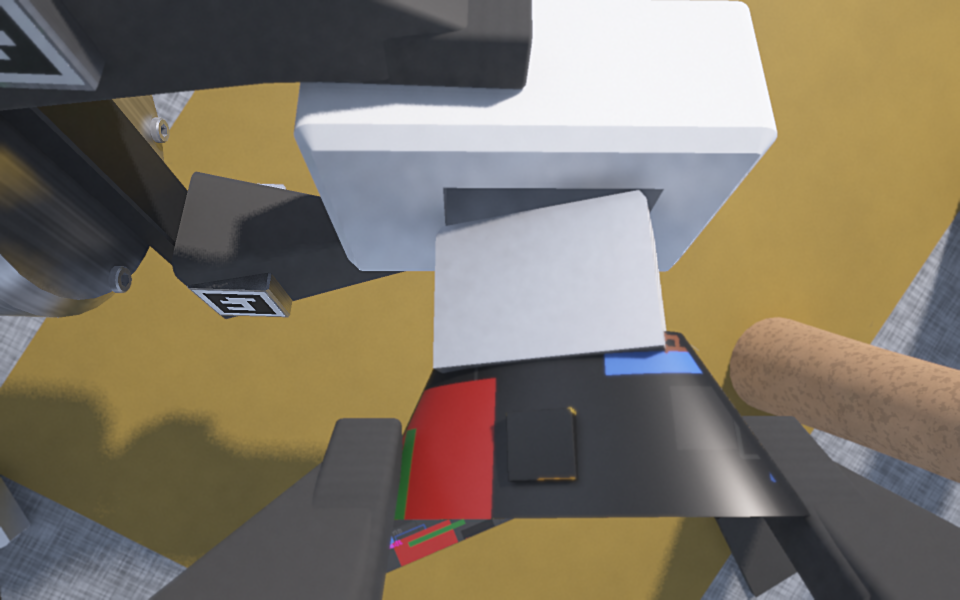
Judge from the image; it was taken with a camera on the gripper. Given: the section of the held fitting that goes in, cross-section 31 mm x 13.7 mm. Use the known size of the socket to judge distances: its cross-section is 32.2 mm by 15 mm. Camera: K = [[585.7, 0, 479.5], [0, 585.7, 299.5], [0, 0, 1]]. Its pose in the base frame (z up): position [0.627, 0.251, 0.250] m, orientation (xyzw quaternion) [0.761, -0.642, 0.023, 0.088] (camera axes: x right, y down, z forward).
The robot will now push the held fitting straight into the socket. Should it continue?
No. Twist the held fitting 22 degrees clockwise, as seen from its rear end. Then guide it straight in.
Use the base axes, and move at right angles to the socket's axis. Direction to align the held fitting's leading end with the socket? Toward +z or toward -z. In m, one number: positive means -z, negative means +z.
0.000
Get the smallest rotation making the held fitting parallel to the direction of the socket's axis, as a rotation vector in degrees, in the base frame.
[0, 0, 0]
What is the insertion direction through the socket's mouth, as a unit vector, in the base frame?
[0.89, 0.10, -0.45]
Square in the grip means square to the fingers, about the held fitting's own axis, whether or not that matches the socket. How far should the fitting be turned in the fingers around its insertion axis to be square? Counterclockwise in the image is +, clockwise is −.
-22°
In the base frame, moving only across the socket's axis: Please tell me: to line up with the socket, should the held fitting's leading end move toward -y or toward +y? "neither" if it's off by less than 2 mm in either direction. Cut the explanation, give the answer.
neither
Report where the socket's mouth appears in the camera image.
(547, 213)
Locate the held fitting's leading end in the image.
(546, 229)
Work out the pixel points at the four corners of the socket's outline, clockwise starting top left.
(442, 187), (664, 188), (636, 236), (446, 235)
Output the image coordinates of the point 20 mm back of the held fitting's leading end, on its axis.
(552, 354)
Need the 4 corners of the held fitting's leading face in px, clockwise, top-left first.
(441, 226), (639, 190), (648, 231), (472, 259)
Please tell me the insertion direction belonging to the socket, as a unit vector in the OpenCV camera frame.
[-0.01, -0.93, 0.36]
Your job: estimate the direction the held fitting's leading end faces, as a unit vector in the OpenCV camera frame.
[-0.01, -0.94, 0.35]
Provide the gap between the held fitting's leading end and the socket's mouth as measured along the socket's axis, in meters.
0.003
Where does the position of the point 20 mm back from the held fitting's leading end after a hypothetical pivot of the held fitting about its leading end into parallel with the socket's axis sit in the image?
(552, 354)
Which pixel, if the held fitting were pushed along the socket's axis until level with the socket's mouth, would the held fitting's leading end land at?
(545, 212)
